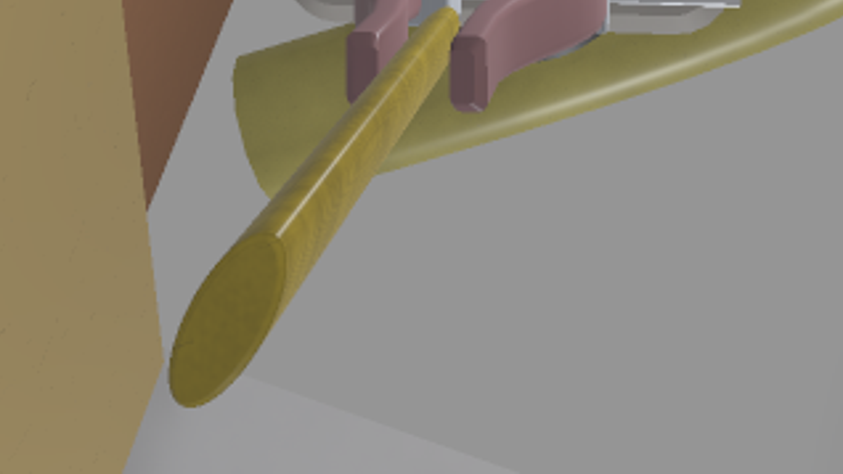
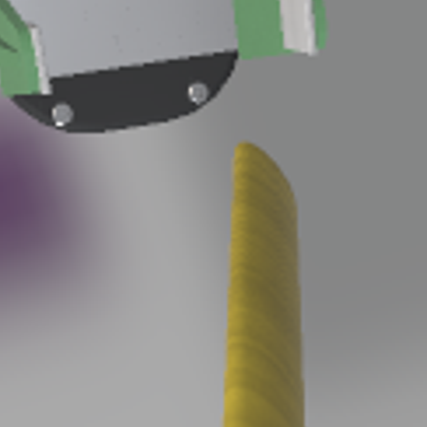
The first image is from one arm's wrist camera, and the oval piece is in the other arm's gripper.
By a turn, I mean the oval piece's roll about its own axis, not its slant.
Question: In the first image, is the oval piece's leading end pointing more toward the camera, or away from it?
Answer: Toward
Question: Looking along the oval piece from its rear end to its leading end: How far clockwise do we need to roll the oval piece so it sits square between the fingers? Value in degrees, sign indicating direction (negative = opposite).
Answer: +30
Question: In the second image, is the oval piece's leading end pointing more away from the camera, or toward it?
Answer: Away
